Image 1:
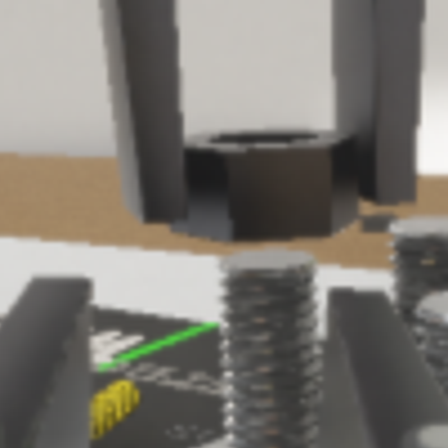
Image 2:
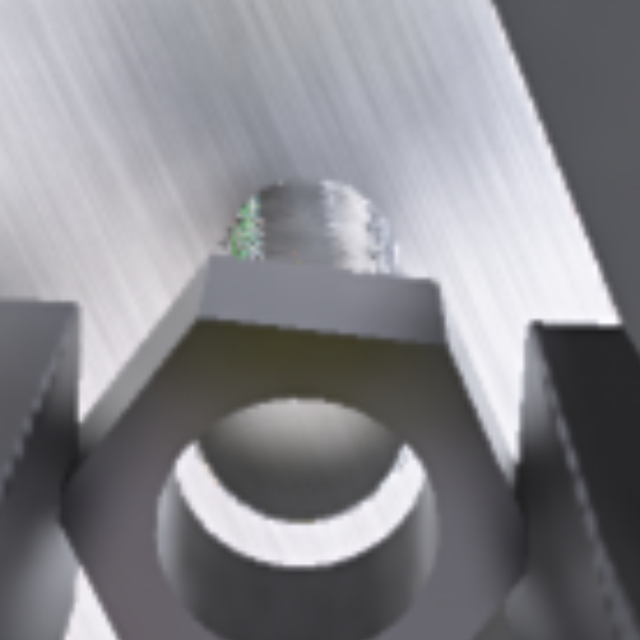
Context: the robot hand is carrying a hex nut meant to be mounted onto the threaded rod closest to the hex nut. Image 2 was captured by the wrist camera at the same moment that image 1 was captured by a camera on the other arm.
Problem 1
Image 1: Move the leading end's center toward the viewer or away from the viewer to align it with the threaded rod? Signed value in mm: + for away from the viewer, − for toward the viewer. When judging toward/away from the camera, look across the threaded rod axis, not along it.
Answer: 0.2
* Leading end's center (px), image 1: (266, 226)
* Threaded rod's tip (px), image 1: (267, 259)
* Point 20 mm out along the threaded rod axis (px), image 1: (262, 129)
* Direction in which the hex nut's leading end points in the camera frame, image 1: [0.03, 0.98, 0.20]
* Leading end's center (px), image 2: (301, 448)
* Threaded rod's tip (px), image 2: (301, 423)
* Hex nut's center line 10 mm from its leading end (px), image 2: (299, 508)
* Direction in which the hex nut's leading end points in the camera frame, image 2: [-0.06, -0.28, 0.96]
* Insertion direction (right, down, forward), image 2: [-0.06, -0.28, 0.96]
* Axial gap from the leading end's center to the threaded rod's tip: 5.1 mm
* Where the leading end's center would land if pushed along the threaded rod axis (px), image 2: (302, 421)
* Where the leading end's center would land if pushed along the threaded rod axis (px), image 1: (267, 259)
